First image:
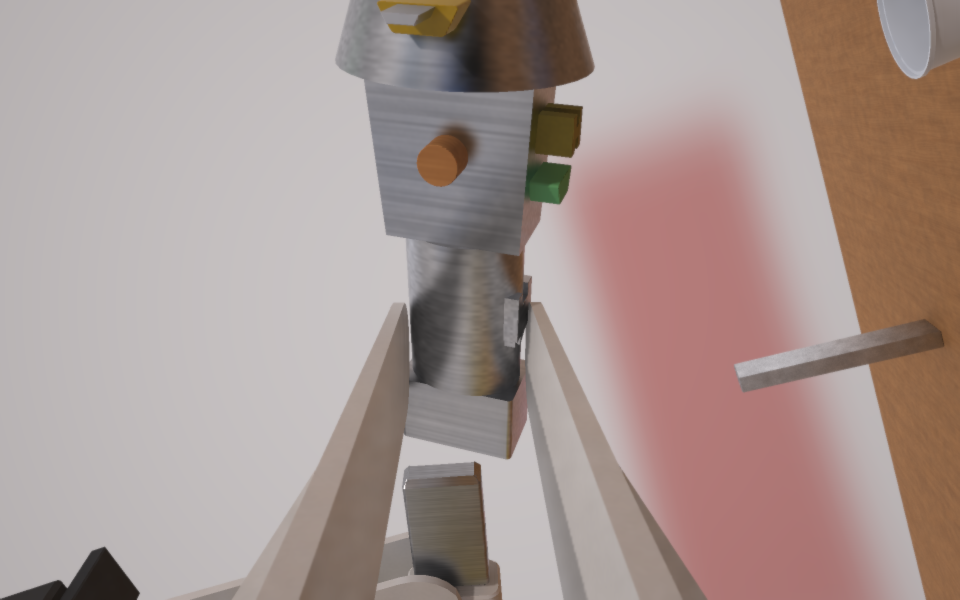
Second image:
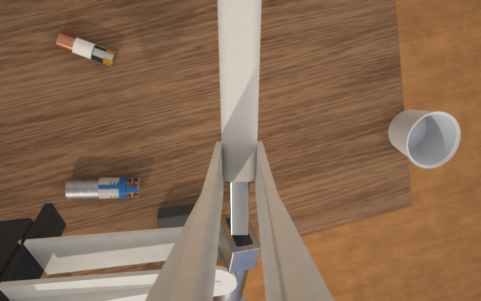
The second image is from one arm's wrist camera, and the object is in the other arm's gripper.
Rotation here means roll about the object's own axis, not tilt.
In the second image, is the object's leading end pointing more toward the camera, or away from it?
toward

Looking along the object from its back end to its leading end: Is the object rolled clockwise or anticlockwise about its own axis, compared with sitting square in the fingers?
clockwise

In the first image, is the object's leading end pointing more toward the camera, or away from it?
away

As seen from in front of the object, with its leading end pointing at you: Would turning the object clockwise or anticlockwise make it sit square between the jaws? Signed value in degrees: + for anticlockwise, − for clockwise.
-19
